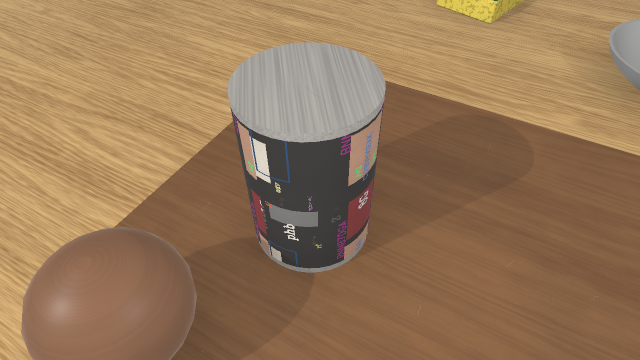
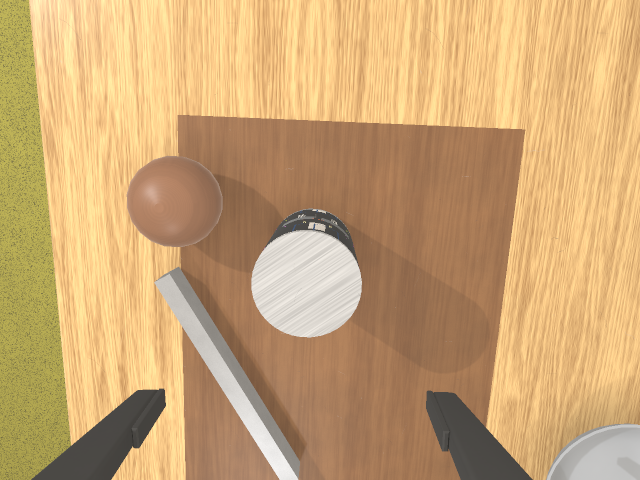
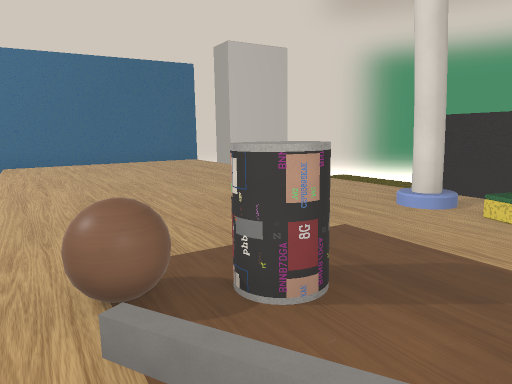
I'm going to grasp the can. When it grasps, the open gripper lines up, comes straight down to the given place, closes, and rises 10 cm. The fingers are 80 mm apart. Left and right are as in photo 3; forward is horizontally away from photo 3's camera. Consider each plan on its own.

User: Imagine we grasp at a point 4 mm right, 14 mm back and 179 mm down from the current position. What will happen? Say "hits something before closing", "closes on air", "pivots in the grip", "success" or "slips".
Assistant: success

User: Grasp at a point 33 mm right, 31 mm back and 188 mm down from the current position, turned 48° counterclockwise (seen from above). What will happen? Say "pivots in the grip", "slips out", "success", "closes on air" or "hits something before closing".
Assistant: slips out

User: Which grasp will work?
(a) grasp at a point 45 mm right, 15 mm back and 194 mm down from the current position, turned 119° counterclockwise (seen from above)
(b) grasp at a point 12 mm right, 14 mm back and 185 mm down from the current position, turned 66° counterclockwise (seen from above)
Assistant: (b)

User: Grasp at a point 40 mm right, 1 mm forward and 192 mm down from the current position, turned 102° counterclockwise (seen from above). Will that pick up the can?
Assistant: No

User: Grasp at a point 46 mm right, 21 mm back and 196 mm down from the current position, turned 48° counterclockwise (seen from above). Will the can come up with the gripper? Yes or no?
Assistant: No

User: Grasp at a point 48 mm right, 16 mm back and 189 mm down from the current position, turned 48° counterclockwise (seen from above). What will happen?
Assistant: The fingers miss it, and close on air.

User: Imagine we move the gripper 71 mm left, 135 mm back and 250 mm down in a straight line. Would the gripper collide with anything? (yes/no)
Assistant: no

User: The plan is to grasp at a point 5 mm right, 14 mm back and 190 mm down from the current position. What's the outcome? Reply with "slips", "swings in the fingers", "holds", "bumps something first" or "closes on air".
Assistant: holds

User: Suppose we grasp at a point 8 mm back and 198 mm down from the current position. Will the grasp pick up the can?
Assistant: Yes
